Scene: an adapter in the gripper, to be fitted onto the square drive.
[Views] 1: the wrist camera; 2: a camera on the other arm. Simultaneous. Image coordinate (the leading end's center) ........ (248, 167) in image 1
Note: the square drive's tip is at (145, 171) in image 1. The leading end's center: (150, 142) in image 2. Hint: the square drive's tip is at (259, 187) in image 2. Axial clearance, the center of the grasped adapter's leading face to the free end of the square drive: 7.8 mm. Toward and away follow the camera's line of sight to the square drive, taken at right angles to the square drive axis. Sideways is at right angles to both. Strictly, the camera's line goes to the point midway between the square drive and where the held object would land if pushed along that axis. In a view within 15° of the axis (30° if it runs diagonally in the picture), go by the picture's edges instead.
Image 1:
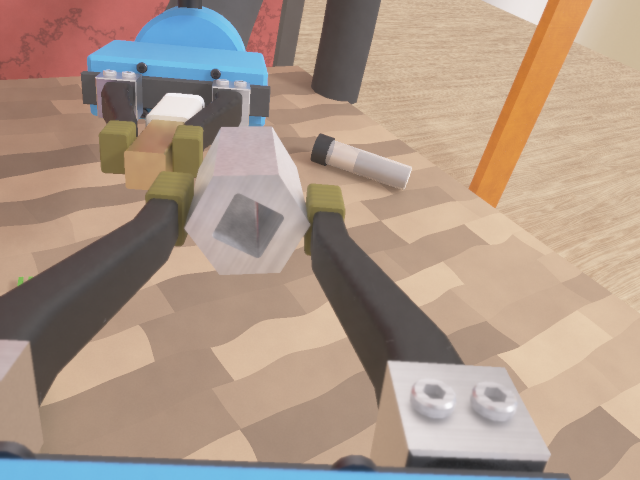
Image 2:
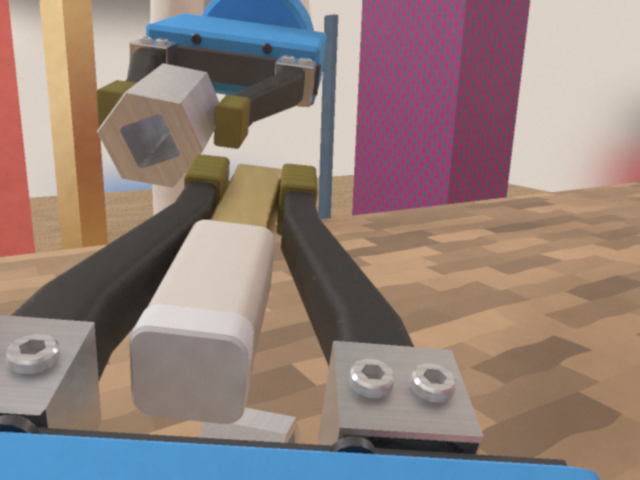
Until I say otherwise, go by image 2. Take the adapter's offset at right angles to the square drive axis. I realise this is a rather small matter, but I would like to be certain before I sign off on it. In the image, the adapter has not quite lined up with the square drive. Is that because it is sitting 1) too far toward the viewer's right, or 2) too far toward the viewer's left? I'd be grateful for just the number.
2
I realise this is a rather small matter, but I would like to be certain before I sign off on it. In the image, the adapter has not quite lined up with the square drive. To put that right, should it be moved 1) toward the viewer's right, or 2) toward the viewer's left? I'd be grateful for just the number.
1
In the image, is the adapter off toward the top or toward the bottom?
Top
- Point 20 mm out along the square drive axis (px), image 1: (130, 194)
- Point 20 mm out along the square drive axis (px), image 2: (267, 163)
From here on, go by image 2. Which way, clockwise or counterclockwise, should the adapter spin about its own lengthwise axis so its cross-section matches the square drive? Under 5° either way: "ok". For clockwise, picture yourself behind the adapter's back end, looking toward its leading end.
Counterclockwise
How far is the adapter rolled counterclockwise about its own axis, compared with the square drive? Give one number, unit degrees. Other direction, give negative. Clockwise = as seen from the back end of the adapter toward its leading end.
-25
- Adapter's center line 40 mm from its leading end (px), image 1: (248, 220)
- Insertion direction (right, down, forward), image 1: [-0.07, -0.43, 0.90]
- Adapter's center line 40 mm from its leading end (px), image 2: (179, 107)
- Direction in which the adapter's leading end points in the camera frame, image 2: [0.02, 0.45, -0.89]
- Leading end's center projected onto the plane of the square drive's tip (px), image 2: (141, 150)
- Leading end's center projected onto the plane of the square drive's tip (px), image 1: (249, 160)
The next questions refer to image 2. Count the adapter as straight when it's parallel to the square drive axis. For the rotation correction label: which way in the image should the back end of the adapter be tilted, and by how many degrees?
Right, 3°
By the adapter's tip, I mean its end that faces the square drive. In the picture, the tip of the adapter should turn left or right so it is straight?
left
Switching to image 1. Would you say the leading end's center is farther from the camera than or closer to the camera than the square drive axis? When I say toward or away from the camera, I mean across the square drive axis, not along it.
Closer
